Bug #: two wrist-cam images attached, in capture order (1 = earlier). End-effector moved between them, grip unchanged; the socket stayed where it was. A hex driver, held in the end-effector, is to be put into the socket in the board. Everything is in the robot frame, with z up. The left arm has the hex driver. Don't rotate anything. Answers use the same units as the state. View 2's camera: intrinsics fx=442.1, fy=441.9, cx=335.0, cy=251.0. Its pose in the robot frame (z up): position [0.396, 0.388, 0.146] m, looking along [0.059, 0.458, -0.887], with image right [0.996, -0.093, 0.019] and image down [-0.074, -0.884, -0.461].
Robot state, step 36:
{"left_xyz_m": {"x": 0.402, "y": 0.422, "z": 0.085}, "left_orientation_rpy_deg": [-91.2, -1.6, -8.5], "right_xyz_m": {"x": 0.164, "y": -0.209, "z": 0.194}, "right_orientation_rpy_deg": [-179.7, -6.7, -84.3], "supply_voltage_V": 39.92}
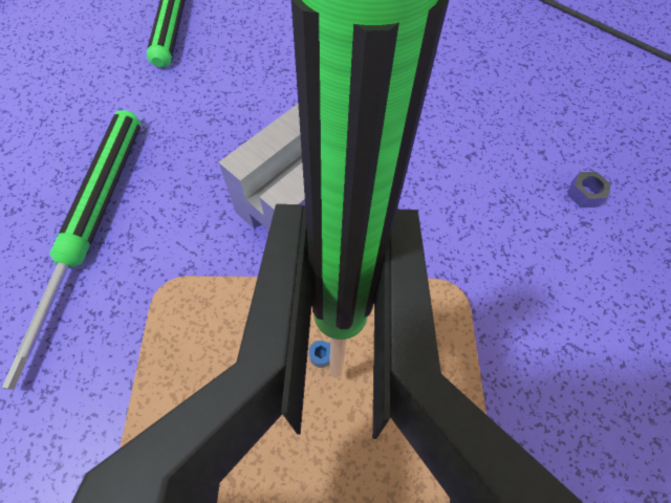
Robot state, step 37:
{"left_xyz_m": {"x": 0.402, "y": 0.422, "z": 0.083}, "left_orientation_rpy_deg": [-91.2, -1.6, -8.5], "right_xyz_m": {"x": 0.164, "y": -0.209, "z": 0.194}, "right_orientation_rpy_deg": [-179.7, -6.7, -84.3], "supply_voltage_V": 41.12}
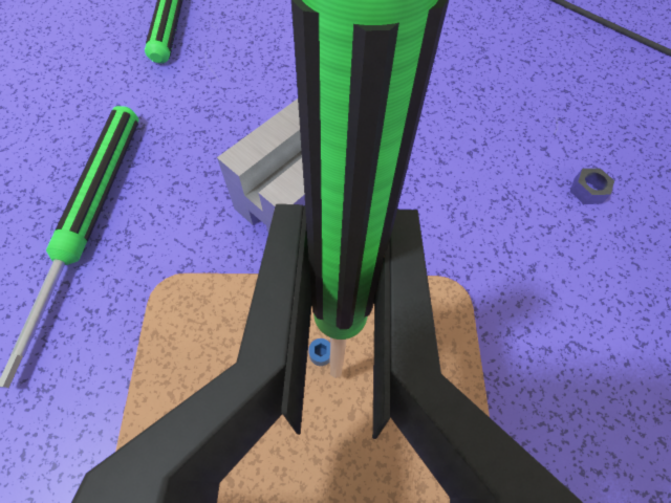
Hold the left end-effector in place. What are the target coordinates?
{"x": 0.402, "y": 0.422, "z": 0.083}

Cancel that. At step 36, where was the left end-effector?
{"x": 0.402, "y": 0.422, "z": 0.085}

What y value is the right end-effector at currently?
-0.209
